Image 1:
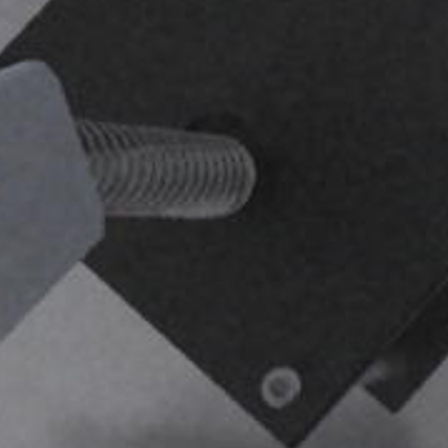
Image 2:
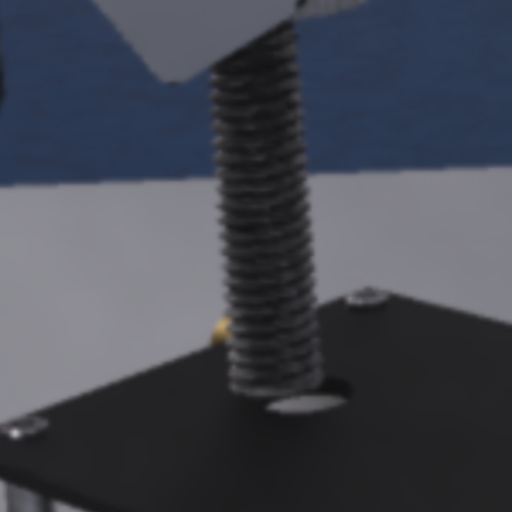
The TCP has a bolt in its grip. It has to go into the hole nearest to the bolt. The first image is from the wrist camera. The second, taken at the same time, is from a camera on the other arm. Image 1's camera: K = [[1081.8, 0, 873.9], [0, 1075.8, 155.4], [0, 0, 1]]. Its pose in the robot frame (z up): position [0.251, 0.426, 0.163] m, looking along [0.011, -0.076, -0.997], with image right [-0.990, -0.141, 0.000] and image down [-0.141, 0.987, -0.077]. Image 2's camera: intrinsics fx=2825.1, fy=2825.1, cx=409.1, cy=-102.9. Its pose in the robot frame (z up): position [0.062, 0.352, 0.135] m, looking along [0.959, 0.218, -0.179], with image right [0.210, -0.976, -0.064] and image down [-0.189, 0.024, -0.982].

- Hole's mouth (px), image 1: (216, 154)
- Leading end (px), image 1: (218, 176)
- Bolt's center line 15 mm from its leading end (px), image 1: (121, 169)
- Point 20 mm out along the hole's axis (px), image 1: (97, 139)
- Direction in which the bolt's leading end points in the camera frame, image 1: [0.08, 0.07, 0.99]
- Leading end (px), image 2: (276, 386)
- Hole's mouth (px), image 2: (305, 393)
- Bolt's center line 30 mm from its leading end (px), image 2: (255, 99)
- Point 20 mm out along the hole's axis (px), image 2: (292, 207)
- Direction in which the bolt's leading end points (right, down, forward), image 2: [0.07, 0.99, 0.10]
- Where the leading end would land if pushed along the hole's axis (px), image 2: (277, 398)
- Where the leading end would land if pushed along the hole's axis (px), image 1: (225, 177)
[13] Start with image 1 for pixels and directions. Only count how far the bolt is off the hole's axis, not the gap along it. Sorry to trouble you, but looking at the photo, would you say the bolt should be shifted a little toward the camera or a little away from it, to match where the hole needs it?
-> away
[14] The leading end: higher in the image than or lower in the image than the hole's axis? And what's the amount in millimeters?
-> Lower, 2.6 mm
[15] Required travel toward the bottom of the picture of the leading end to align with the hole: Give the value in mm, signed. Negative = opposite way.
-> -2.6
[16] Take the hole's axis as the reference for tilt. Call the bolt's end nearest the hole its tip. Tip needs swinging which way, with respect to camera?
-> Away from the camera.
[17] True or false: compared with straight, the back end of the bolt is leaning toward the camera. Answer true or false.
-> false
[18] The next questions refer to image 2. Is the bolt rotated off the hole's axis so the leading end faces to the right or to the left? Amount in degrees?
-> 0 degrees
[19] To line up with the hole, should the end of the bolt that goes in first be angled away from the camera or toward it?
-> away
